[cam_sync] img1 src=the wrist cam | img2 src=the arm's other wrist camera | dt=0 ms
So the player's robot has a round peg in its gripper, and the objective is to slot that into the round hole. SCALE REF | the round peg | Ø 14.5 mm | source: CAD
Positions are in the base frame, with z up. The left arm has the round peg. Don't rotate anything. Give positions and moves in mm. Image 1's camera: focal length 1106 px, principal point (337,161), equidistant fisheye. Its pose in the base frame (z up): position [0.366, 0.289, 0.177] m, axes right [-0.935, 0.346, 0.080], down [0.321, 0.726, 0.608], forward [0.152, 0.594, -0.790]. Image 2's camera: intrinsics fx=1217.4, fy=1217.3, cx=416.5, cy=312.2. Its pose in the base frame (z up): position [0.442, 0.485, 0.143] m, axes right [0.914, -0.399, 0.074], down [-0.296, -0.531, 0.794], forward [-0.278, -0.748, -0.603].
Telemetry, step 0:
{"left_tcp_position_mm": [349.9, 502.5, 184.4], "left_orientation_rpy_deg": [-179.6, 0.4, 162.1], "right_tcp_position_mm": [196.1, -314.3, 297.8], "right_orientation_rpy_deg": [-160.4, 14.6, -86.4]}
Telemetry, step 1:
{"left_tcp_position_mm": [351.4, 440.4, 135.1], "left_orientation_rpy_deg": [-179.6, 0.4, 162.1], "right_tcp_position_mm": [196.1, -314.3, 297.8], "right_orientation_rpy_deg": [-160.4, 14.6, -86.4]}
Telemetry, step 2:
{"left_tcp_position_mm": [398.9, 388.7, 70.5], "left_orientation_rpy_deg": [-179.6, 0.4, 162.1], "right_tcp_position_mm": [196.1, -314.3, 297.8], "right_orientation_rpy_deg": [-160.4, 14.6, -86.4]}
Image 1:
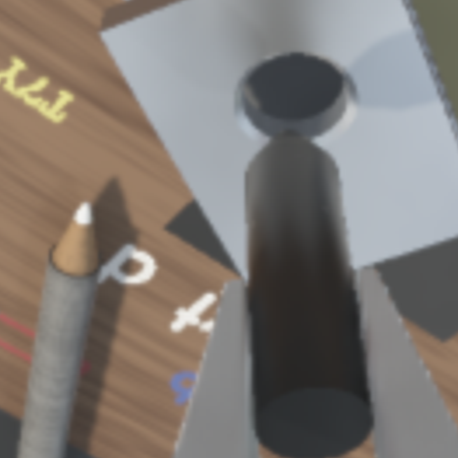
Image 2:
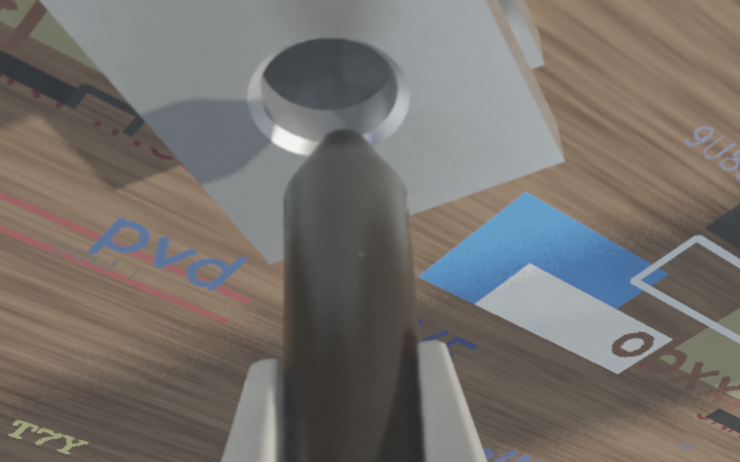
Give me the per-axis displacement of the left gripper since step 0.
[49.0, -113.8, -113.9]
